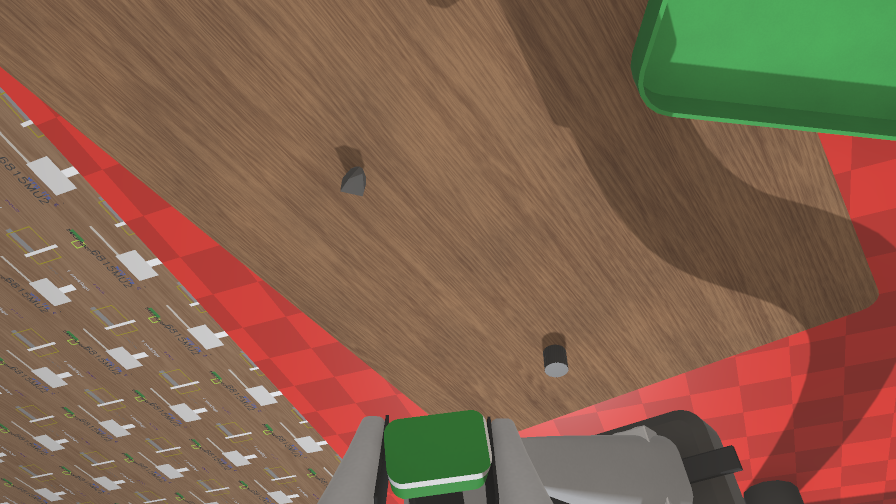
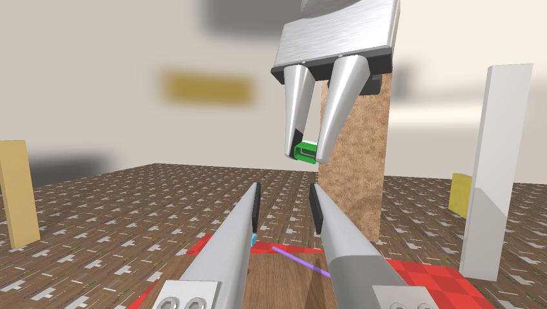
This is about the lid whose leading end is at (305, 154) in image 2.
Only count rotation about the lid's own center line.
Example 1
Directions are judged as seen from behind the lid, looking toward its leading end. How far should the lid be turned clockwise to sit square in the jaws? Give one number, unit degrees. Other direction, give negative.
8.3
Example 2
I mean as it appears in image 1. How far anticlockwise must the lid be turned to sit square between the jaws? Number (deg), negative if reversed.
-8.3
